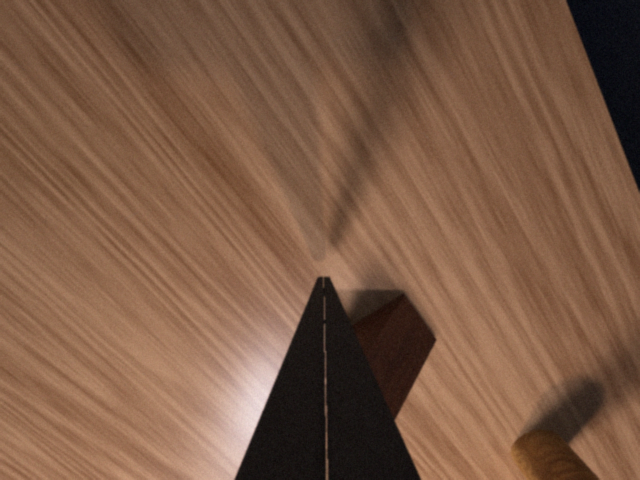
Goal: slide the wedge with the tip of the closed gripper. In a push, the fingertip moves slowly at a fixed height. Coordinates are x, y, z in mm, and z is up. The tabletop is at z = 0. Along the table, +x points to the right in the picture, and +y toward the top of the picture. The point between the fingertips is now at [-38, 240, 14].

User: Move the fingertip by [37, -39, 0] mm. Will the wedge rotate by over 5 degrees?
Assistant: Yes
